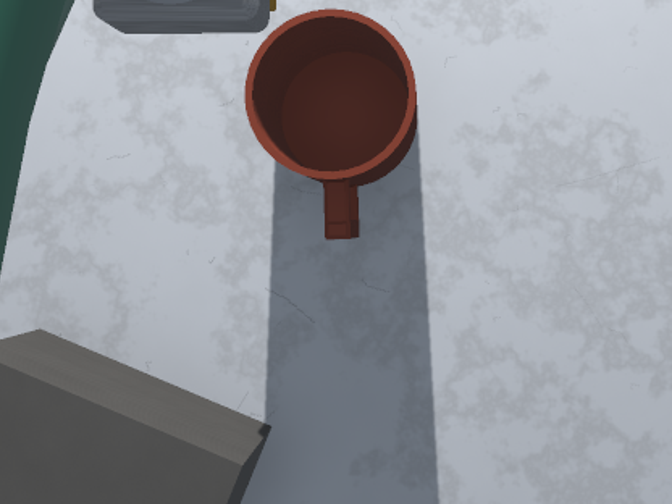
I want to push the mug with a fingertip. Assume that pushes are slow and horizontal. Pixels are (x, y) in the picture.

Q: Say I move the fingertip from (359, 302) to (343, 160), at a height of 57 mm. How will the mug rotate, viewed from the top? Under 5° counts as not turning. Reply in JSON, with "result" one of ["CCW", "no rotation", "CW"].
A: {"result": "no rotation"}
